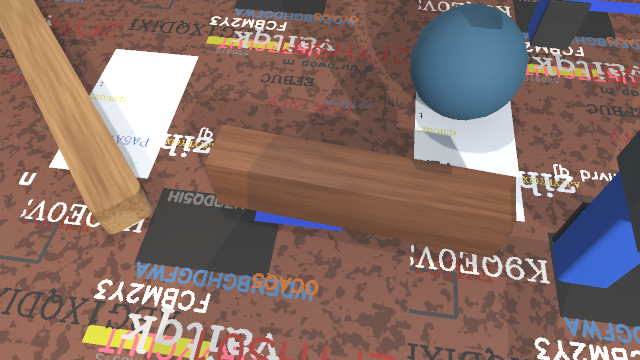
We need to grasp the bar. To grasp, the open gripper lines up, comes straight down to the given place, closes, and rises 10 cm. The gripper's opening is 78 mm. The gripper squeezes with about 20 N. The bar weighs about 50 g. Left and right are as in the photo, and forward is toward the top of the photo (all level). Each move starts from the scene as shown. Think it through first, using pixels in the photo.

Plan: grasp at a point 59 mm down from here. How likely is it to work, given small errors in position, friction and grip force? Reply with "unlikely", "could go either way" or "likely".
Open fingertips: (505, 314) and (497, 150)
Their height above the table: 14 mm
Way in: clear.
The fingers overlap it by 17 mm from their tips.
Width at the pads: 21 mm
Once gripped, the pads press on it head-on.
Weight: about 50 g
Center of mass: (356, 190), 60 mm horizontally from the middle of where it's gripped
The pads can hold that.
Answer: likely

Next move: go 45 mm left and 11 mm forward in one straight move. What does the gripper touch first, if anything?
Path of the gripper's tip: (560, 130) to (410, 104)
Height above the table: 73 mm to 73 mm
Nothing is in the way.
Answer: Nothing

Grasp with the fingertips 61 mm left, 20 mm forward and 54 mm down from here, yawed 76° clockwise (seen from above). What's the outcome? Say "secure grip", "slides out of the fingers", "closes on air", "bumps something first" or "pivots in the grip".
Open fingertips: (263, 183) and (443, 171)
Their height above the table: 20 mm
Way in: a finger hits the bar at (258, 174).
Answer: bumps something first

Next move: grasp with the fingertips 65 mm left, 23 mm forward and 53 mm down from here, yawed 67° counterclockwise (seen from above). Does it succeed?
Open fingertips: (271, 133) and (426, 212)
Their height above the table: 20 mm
Way in: a finger hits the bar at (437, 190).
Answer: No

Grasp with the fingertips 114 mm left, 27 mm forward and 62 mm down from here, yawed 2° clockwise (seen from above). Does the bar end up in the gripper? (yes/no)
Open fingertips: (205, 250) and (260, 111)
Their height above the table: 12 mm
Way in: clear.
The fingers overlap it by 20 mm from their tips.
Width at the pads: 20 mm
Once gripped, the pads press on it head-on.
Weight: about 50 g
Center of mass: (356, 190), 55 mm horizontally from the middle of where it's gripped
The pads can hold that.
Answer: yes

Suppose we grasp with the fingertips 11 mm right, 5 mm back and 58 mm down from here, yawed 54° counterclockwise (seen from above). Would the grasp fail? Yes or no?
Open fingertips: (454, 176) and (622, 299)
Their height above the table: 15 mm
Way in: clear.
The fingers overlap it by 16 mm from their tips.
They only catch its edge, so the first finger pushes it aside.
Answer: Yes

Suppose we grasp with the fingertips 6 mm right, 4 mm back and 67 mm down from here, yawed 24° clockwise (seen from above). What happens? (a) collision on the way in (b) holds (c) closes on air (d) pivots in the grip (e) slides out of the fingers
Open fingertips: (473, 315) and (543, 177)
Their height above the table: 7 mm
Way in: clear.
The fingers overlap it by 25 mm from their tips.
They meet a corner or a slope.
That's too steep for friction to hold.
Answer: e
